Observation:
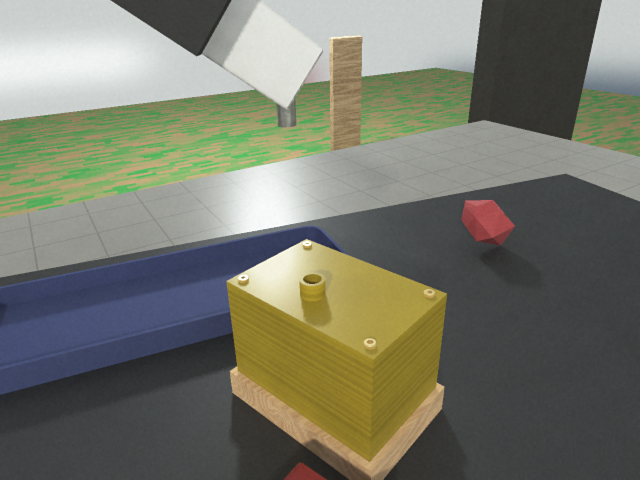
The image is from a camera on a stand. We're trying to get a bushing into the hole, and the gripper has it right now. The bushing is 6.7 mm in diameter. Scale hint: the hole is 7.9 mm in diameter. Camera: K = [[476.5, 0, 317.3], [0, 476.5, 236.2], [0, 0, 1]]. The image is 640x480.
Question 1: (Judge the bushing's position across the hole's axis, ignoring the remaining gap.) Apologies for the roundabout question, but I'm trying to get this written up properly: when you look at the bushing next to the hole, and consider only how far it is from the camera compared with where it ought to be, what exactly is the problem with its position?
It's too close to the camera
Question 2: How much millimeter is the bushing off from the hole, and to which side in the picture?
7.2 mm to the left
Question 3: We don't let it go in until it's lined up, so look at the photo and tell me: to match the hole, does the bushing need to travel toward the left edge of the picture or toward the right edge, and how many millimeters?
Toward the right edge, 7.2 mm
